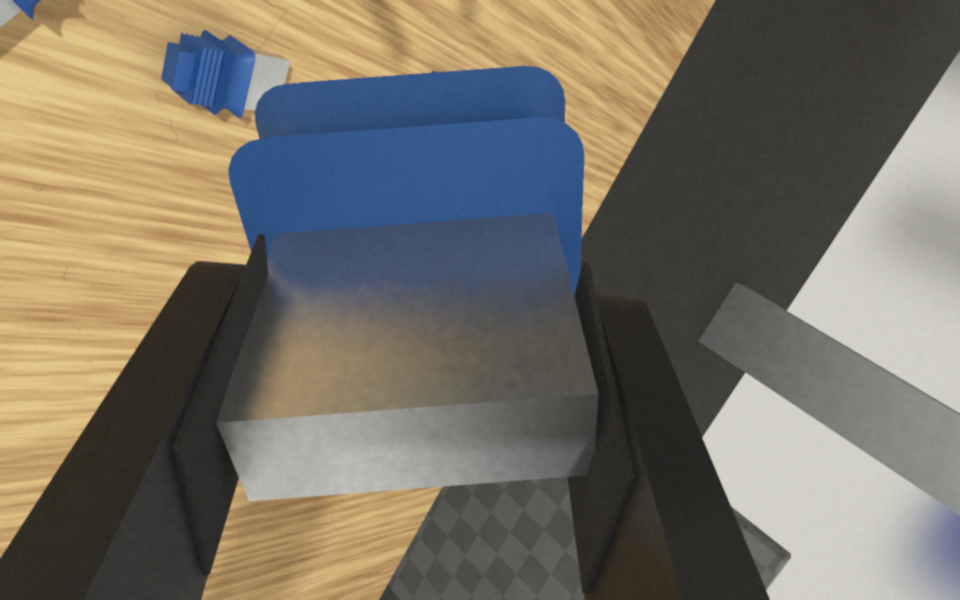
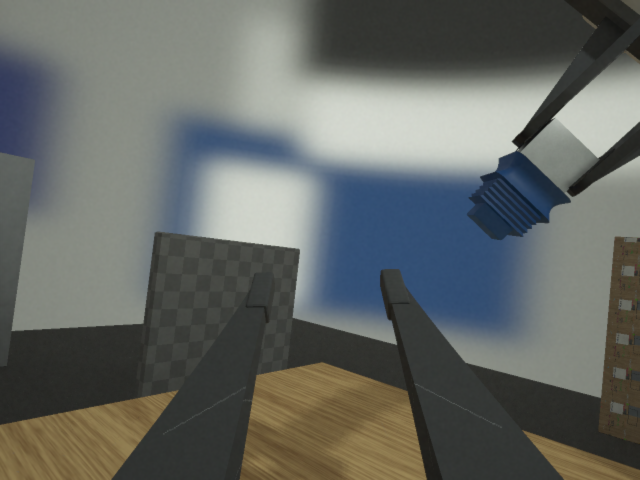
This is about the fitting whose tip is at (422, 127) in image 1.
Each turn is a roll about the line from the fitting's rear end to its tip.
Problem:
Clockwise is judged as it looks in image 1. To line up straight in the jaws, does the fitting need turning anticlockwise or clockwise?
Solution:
clockwise
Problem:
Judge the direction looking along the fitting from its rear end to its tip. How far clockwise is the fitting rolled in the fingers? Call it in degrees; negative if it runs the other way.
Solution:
-10
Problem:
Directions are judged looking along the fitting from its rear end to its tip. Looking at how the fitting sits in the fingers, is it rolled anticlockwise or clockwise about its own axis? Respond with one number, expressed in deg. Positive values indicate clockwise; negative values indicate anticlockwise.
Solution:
-10
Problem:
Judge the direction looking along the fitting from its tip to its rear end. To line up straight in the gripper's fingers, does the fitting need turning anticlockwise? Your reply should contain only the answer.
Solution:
yes
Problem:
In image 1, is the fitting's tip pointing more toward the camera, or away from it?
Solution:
away
